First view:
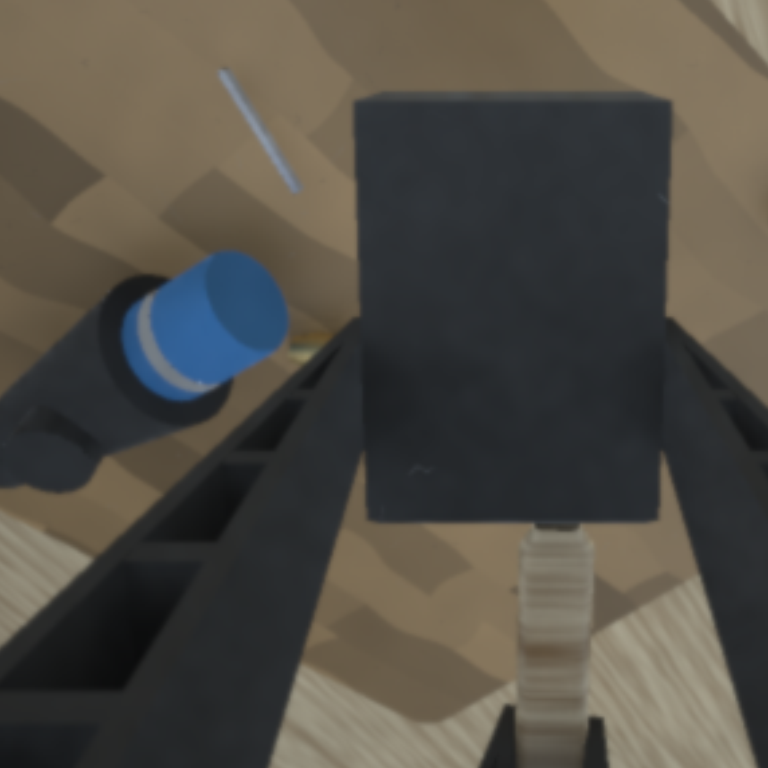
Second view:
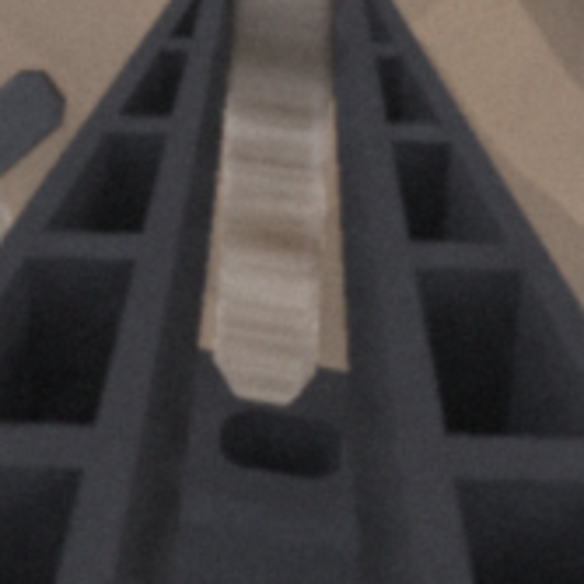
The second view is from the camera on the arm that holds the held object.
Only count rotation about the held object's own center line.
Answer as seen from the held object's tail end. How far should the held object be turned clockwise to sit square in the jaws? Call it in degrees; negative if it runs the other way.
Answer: -9.5

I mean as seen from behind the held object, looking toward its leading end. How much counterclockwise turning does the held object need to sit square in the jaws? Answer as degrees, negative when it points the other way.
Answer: 9.5
